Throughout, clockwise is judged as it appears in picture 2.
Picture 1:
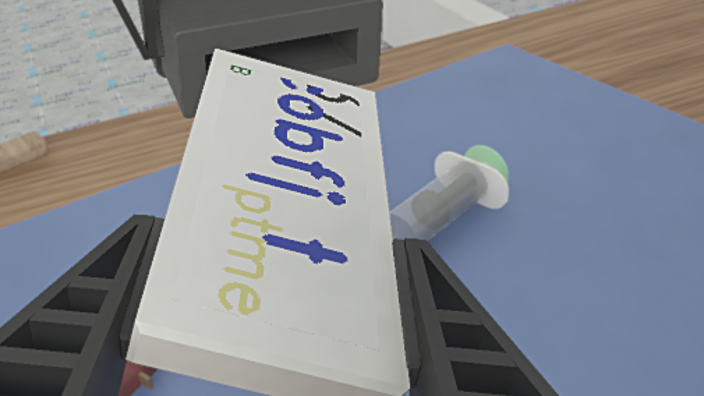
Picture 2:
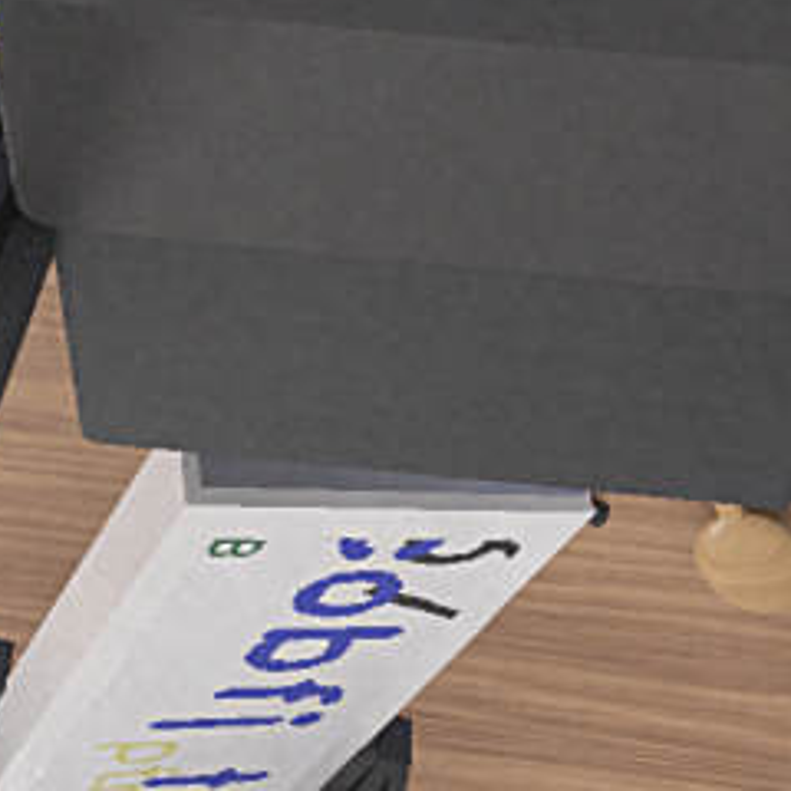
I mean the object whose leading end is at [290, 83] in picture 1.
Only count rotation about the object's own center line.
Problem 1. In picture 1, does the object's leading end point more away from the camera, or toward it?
Away
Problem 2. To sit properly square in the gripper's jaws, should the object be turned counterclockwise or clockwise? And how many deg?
Clockwise, 12.2°
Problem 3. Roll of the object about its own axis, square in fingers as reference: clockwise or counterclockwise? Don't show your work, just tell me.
Counterclockwise
